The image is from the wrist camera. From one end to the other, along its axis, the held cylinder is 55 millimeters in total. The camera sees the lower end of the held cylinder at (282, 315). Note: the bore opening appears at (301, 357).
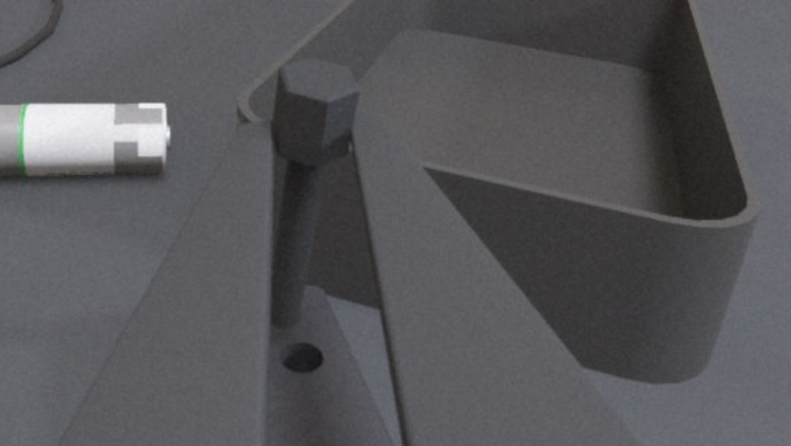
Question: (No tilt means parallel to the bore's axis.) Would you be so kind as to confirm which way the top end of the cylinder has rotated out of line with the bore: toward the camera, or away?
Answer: Toward

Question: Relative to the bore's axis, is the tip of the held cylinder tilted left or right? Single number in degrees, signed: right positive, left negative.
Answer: -3

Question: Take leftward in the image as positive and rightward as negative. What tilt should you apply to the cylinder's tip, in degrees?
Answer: -3°

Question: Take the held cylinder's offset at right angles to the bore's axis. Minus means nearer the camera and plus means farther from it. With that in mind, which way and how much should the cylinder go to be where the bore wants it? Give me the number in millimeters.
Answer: -4.5 mm

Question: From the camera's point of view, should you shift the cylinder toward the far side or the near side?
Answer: The near side

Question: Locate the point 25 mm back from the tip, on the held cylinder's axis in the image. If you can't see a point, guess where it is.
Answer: (297, 217)

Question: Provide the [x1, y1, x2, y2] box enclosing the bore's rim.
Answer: [279, 342, 323, 373]

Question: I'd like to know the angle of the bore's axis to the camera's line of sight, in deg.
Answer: 49

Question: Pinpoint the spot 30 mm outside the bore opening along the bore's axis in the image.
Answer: (313, 225)

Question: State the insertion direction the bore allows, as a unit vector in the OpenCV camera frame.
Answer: [-0.07, 0.92, 0.38]

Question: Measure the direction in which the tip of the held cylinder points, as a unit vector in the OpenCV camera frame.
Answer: [-0.13, 0.85, 0.51]

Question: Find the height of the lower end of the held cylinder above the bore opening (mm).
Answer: 6.0

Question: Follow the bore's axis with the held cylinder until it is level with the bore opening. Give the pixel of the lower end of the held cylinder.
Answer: (280, 339)

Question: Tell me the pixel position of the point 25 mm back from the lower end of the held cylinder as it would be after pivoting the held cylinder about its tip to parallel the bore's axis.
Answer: (291, 205)

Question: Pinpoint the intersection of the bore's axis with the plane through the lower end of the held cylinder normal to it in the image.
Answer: (303, 332)
